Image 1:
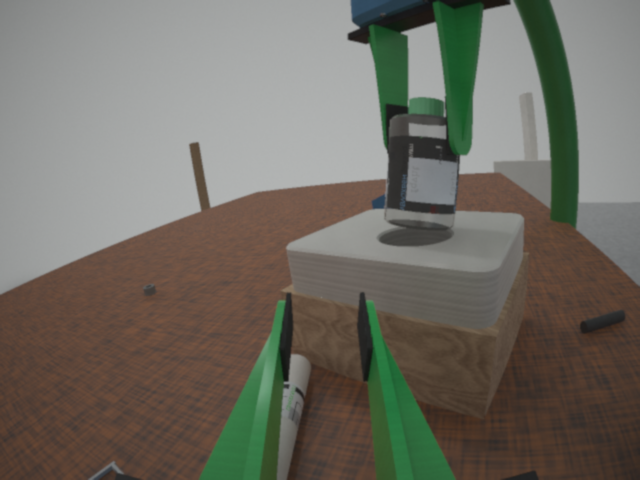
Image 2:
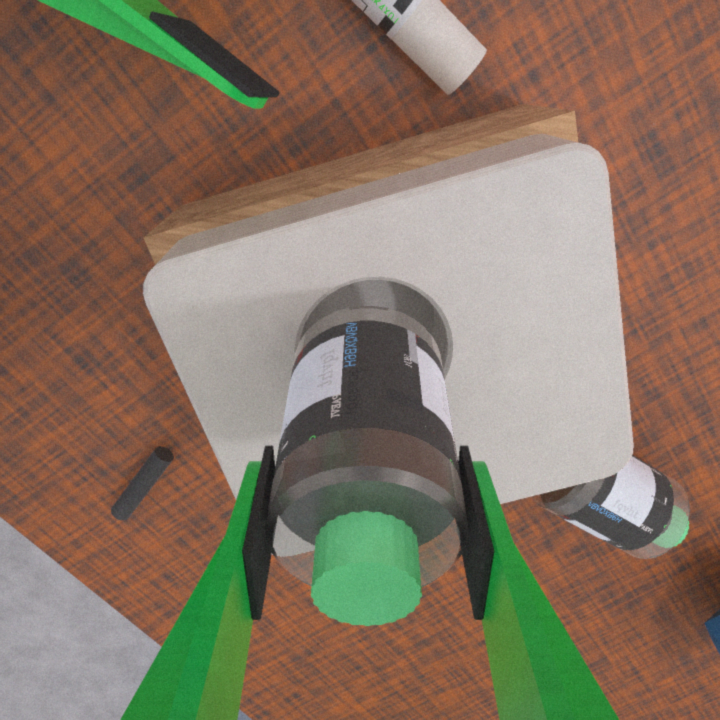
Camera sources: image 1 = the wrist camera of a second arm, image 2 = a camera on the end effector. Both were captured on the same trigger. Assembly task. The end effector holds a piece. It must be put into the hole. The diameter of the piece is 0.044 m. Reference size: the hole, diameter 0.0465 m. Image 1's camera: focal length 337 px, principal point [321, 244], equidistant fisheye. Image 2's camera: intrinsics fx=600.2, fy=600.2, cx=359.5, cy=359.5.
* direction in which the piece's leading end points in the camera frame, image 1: [-0.05, 0.97, 0.22]
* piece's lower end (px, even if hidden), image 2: [367, 365]
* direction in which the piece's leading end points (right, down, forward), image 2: [0.01, -0.59, 0.81]
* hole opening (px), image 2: [374, 353]
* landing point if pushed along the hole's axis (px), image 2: [366, 356]
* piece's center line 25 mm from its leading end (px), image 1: [422, 184]

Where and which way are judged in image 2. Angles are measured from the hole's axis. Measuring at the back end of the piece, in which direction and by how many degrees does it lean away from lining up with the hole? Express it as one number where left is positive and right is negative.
+5°

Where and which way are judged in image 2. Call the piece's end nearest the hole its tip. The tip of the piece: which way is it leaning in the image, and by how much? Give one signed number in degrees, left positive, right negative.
-5°
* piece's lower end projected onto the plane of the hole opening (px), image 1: [419, 234]

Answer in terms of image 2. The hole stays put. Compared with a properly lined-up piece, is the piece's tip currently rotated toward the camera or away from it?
The tip is rotated 10° toward the camera.

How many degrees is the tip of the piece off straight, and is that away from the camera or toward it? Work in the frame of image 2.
10°, toward the camera
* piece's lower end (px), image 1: [418, 224]

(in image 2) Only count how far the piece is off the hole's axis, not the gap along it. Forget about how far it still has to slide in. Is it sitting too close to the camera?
No
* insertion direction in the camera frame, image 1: [0.14, 0.95, 0.27]
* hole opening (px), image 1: [415, 234]
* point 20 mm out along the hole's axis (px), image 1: [412, 203]
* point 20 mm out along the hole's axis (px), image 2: [379, 382]
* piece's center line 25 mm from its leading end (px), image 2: [367, 420]

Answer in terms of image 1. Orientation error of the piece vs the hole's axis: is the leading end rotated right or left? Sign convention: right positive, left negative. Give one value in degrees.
-10

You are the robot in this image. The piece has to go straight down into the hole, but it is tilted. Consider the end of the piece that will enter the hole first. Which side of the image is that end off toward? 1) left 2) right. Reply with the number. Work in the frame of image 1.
1
